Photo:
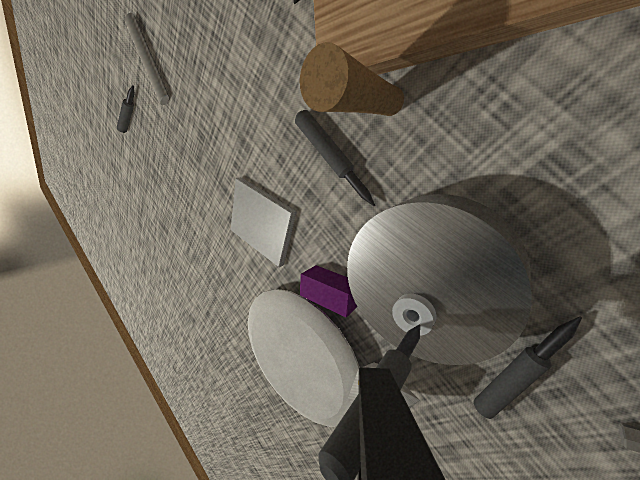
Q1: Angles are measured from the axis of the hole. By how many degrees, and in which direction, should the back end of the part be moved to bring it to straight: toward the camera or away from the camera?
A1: 2°, toward the camera

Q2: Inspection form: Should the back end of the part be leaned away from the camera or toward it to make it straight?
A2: The back end should be leaned 2° toward the camera.

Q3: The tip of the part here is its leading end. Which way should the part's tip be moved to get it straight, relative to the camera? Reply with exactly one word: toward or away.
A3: away

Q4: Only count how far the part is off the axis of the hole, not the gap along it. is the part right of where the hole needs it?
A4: yes

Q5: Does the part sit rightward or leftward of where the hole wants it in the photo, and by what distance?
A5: Rightward, 4.6 mm

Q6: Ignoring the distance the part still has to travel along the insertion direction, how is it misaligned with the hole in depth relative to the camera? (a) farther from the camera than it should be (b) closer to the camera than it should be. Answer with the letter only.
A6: a

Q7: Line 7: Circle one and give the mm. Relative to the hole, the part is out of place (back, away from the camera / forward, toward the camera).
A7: Back, away from the camera, 1.4 mm
